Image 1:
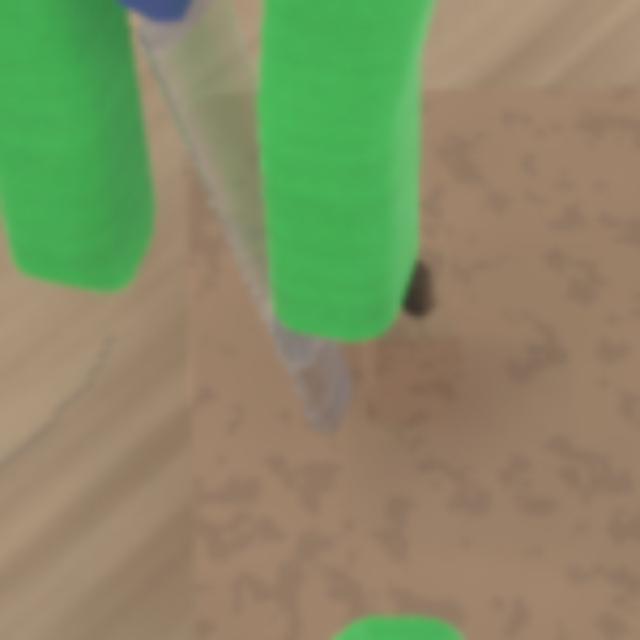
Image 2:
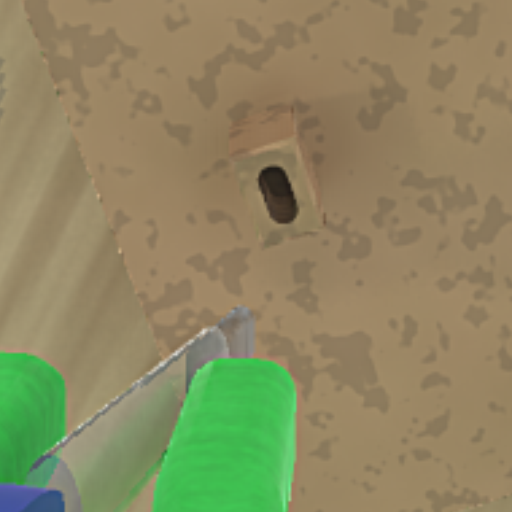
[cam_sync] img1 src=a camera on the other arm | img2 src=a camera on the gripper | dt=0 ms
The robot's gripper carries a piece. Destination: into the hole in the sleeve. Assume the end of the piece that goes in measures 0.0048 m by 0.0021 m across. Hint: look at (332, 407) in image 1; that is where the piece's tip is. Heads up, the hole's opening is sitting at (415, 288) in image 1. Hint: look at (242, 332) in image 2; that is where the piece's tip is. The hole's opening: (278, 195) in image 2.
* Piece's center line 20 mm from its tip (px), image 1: (251, 191)
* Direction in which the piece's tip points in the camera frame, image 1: [0.30, 0.67, 0.68]
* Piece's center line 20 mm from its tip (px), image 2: (148, 426)
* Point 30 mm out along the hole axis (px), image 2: (290, 346)
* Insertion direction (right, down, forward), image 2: [-0.09, -0.28, 0.96]
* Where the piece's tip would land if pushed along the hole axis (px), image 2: (242, 330)
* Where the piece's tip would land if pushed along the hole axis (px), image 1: (332, 412)
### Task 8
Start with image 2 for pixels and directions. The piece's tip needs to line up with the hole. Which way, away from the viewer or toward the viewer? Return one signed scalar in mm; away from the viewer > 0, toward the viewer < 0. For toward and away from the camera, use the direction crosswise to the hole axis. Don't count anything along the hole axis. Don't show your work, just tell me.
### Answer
-12
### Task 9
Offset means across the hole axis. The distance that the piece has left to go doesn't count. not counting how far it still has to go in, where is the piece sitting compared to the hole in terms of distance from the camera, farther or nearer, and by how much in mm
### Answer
farther, 12 mm
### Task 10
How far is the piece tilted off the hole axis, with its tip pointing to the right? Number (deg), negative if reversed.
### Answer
19
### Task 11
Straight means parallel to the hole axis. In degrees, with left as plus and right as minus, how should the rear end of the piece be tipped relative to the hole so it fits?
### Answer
-19°
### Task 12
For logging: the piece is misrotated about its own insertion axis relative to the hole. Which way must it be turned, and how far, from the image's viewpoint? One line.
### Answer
counterclockwise 19 degrees
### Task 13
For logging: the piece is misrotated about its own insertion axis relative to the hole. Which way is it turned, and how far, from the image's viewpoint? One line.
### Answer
clockwise 19 degrees
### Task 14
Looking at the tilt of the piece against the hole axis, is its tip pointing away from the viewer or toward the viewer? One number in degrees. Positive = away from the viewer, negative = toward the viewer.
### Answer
5
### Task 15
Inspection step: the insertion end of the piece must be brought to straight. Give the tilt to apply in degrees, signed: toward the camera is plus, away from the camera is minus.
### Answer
5°
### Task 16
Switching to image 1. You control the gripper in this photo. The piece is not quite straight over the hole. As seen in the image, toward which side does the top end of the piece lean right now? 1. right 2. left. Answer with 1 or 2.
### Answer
2
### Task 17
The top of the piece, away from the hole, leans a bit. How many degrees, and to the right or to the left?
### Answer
18° to the left
